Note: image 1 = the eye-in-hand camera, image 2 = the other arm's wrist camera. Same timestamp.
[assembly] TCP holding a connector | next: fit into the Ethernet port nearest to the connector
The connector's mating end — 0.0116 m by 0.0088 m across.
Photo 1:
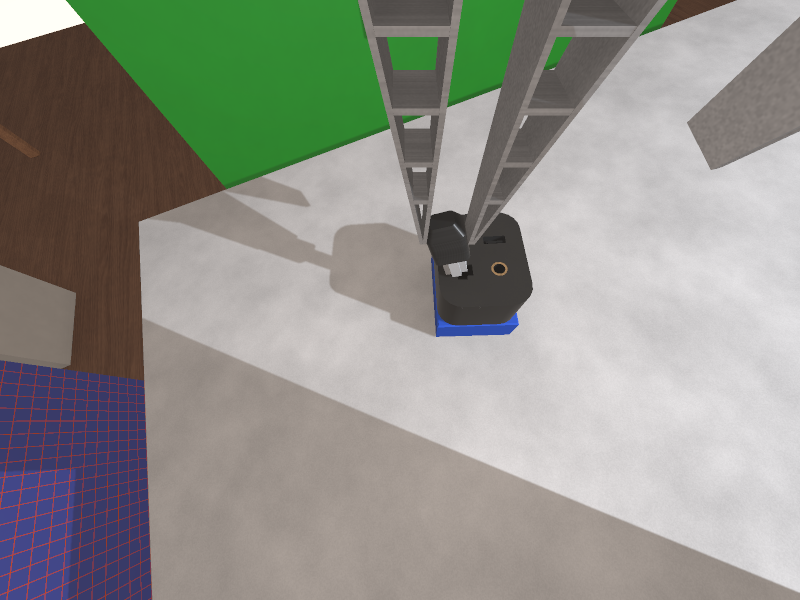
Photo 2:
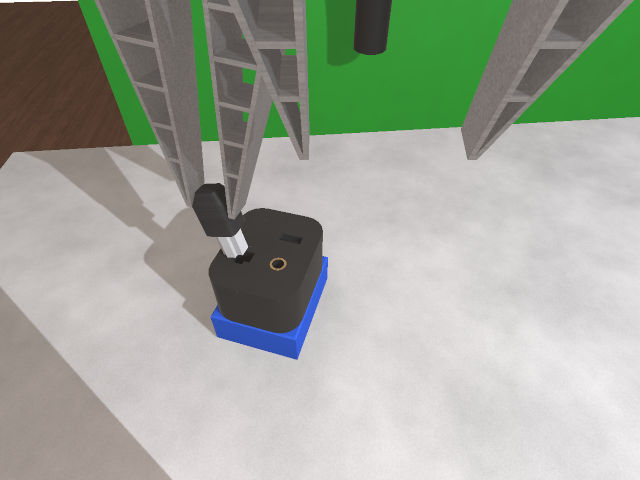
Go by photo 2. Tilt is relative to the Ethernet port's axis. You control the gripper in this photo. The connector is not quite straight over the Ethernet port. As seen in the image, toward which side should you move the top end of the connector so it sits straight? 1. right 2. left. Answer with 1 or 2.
1

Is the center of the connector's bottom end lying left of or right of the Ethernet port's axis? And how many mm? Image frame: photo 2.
left, 2.3 mm

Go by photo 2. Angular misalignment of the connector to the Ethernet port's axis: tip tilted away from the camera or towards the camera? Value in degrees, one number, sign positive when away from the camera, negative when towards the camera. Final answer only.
-11.7

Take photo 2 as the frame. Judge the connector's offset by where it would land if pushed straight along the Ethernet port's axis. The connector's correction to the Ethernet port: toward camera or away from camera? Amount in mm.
Toward camera, 2.2 mm.

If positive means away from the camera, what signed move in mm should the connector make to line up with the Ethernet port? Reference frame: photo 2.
-2.2 mm
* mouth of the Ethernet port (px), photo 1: (461, 270)
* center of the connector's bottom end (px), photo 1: (456, 268)
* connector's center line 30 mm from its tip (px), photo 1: (445, 233)
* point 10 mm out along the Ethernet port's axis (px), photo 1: (464, 260)
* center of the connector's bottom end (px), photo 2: (236, 251)
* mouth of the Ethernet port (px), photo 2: (241, 255)
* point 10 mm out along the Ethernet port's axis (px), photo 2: (239, 242)
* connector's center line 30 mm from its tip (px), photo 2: (215, 204)
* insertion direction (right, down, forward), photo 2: [0.00, 0.70, 0.71]
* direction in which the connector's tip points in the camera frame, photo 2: [0.22, 0.78, 0.59]
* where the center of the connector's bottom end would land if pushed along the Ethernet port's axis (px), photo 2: (236, 253)
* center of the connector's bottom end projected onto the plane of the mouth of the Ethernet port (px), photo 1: (455, 269)

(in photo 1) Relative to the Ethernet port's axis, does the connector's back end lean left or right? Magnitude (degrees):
left, 15.4 degrees

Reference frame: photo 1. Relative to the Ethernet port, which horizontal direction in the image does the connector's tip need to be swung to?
Left
